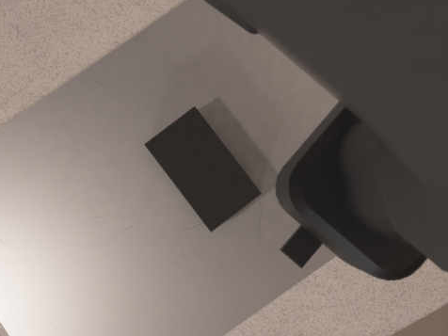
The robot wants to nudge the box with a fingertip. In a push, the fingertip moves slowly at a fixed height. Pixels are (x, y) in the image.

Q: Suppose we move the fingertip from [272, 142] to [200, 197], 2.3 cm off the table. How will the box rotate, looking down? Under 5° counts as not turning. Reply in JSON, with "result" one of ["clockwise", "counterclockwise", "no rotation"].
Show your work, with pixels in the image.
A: In the image, it goes mostly left.
The center of mass is at [202, 169].
The push's line passes below the center of mass.
Pushing left, below the center of mass, turns it clockwise.
Answer: {"result": "clockwise"}
